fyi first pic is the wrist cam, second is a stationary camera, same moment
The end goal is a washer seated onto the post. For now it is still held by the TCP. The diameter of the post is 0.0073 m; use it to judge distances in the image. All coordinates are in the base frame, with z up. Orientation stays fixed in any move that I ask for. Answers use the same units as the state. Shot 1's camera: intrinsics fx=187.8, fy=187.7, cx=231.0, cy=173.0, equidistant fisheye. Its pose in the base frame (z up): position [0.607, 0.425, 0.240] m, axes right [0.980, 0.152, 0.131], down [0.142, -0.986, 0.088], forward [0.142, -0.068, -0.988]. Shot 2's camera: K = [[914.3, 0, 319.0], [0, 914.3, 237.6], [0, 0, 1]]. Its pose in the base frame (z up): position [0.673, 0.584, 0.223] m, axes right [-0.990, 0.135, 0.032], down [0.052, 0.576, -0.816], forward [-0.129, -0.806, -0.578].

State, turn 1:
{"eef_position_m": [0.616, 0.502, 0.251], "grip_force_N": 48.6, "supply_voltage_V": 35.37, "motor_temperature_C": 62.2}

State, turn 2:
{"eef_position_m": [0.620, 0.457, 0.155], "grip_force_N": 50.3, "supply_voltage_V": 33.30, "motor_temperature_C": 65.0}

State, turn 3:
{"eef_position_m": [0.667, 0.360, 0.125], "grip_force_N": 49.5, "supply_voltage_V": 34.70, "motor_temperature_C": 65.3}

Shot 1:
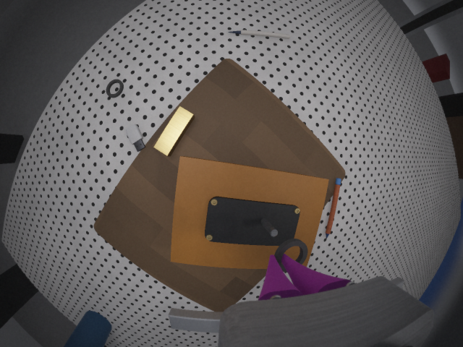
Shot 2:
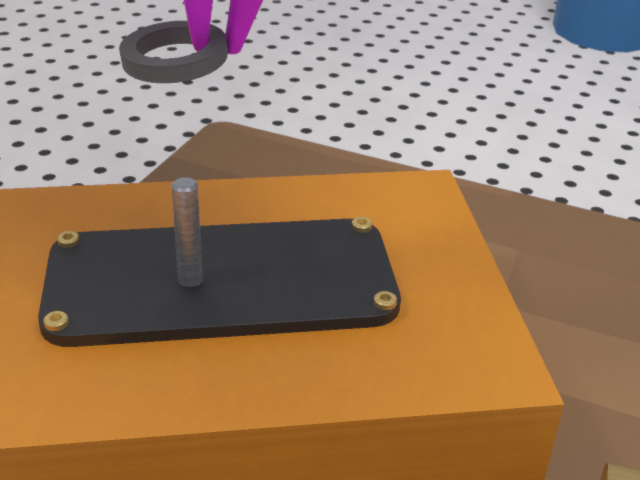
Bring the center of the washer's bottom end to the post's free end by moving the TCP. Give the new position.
[0.667, 0.363, 0.090]
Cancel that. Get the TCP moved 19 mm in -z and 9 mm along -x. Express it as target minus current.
[-0.009, 0.000, -0.019]
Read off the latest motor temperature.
65.3 C
